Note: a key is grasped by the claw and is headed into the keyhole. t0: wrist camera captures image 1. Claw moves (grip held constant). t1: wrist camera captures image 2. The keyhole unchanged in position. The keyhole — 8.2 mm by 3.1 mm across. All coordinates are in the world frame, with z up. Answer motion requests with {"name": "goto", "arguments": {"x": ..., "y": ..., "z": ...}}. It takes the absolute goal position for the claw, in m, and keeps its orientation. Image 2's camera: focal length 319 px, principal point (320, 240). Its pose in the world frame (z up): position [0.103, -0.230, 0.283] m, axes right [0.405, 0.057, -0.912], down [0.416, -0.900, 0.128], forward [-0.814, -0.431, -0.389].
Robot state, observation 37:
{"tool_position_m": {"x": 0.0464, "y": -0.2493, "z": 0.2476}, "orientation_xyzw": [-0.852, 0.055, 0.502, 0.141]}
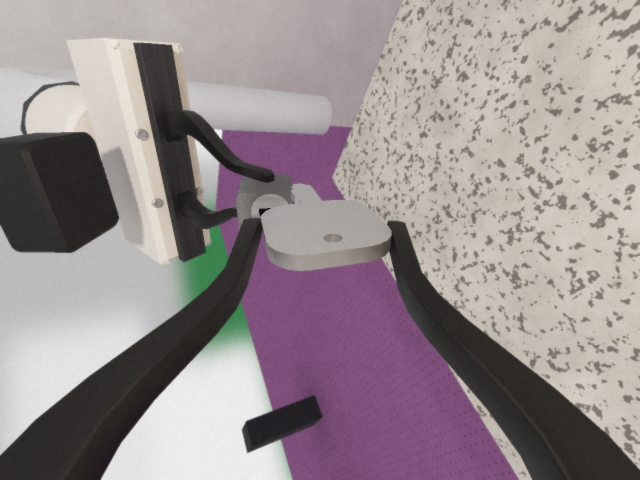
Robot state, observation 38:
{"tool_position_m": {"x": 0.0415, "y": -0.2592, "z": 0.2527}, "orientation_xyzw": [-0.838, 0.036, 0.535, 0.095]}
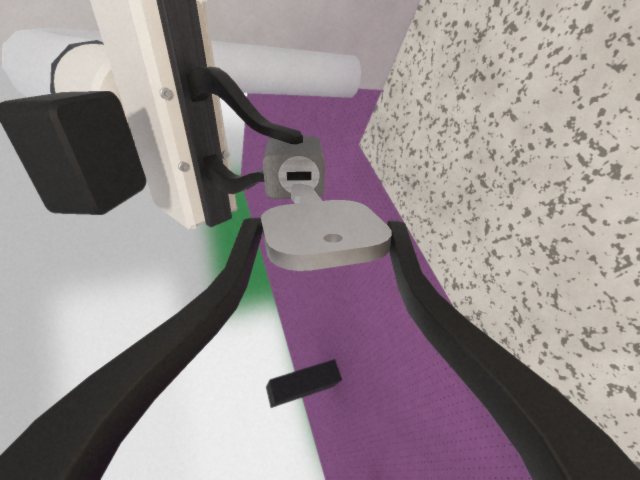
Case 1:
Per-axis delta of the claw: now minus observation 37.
{"x": -0.0049, "y": -0.0099, "z": 0.0051}
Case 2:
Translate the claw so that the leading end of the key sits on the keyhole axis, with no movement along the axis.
{"name": "goto", "arguments": {"x": 0.0419, "y": -0.2581, "z": 0.2521}}
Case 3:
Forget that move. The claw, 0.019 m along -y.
{"name": "goto", "arguments": {"x": 0.0415, "y": -0.2782, "z": 0.2527}}
